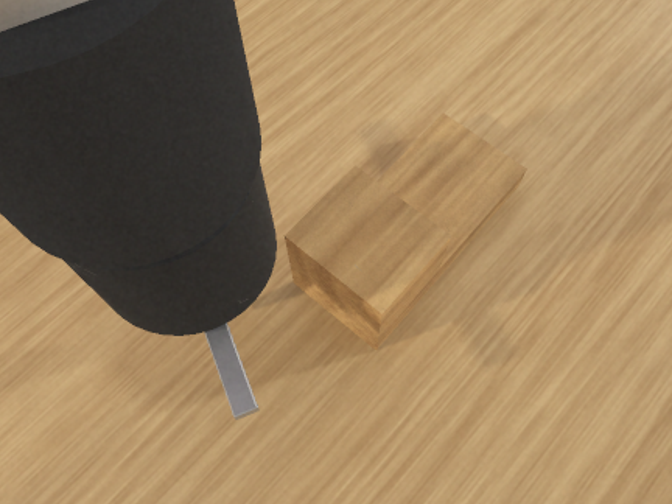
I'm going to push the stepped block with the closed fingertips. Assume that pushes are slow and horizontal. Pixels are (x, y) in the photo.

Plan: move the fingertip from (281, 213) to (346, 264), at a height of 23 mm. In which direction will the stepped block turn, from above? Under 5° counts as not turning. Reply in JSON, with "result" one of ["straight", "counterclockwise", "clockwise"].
{"result": "counterclockwise"}
